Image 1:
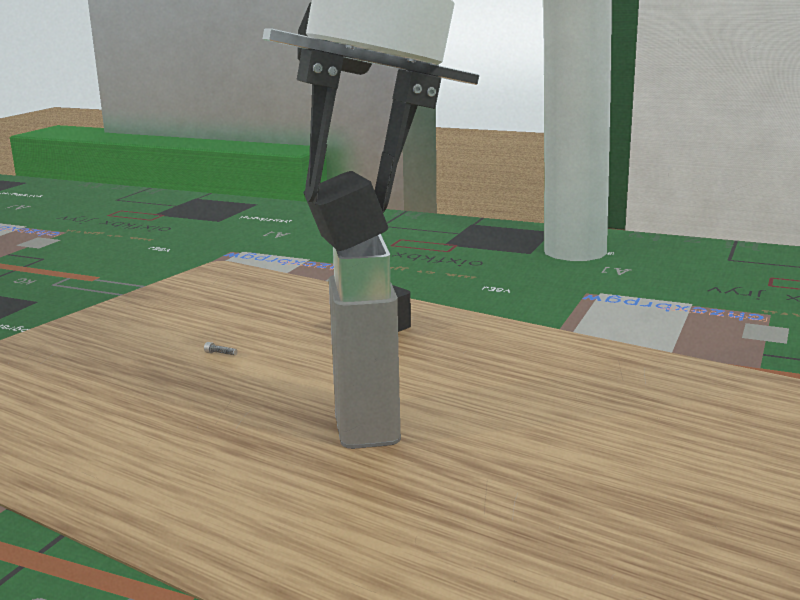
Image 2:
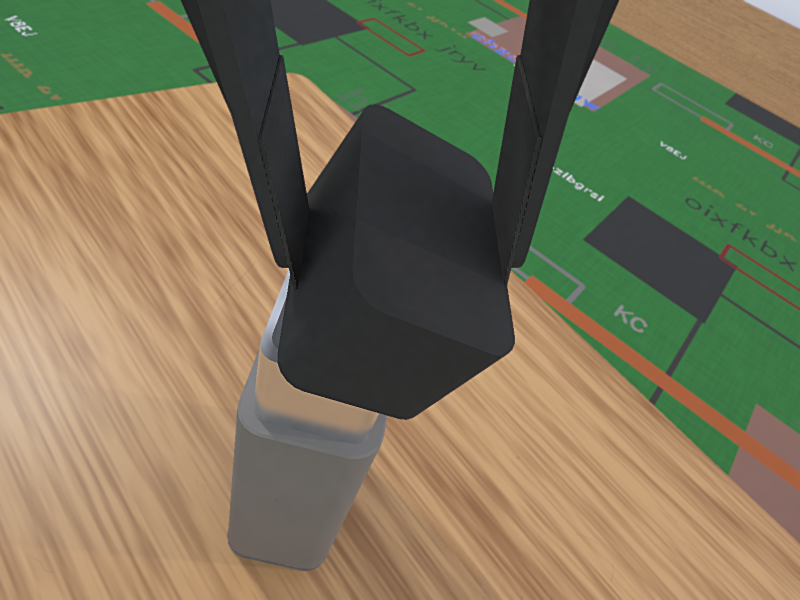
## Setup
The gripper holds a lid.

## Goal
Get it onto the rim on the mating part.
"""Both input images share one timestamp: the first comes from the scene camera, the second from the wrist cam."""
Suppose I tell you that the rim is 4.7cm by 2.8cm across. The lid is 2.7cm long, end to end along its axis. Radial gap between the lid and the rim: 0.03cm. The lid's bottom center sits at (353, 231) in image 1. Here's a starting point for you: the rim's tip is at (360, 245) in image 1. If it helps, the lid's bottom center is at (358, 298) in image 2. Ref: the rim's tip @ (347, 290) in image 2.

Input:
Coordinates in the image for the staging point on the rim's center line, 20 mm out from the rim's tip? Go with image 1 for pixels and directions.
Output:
(358, 210)

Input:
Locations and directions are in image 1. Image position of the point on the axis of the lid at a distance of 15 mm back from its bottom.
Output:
(344, 207)

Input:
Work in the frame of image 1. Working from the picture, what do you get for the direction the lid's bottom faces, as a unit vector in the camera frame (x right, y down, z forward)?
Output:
[0.34, 0.87, 0.35]

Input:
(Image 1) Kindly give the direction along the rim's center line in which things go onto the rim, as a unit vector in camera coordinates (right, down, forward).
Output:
[0.02, 0.94, 0.34]

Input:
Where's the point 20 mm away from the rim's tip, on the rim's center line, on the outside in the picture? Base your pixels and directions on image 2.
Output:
(365, 225)

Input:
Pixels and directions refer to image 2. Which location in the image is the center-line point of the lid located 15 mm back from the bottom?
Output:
(397, 257)

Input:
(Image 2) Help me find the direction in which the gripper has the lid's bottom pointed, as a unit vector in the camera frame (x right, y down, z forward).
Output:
[-0.54, 0.52, 0.66]

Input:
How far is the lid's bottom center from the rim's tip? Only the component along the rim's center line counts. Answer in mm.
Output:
6 mm

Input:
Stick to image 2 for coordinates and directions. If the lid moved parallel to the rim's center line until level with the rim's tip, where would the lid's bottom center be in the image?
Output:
(353, 316)

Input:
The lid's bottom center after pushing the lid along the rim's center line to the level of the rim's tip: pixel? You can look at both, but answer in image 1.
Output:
(354, 242)

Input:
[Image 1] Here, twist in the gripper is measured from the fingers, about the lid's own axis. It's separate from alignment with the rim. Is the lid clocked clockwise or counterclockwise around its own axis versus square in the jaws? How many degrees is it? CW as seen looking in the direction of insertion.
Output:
0°

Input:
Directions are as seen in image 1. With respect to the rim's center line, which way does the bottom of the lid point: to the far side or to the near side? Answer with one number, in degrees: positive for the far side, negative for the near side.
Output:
+1

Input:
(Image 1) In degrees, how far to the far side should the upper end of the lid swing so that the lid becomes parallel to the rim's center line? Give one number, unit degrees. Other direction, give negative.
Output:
+1

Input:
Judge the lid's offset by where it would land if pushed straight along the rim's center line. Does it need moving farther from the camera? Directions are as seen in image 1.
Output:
No.

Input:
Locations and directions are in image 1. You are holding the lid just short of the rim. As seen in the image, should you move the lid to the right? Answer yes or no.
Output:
Yes

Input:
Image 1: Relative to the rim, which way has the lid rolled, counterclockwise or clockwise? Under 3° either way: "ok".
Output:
Counterclockwise

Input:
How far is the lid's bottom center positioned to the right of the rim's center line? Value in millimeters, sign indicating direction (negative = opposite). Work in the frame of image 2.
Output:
+3

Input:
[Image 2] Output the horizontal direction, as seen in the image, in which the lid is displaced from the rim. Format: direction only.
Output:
right
